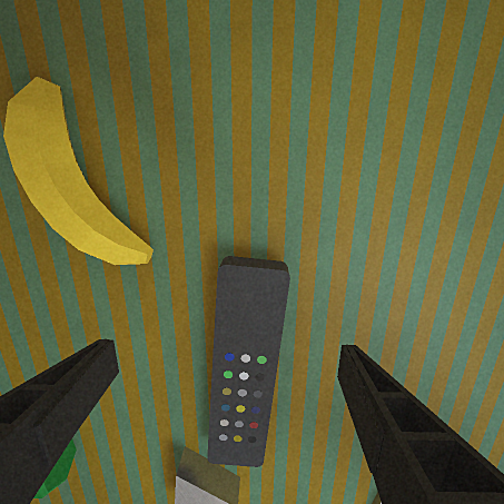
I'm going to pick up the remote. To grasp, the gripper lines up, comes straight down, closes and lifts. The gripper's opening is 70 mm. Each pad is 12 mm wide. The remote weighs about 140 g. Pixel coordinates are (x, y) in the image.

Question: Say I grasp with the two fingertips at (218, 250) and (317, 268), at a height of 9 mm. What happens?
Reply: A finger catches its edge, and pushes it aside.
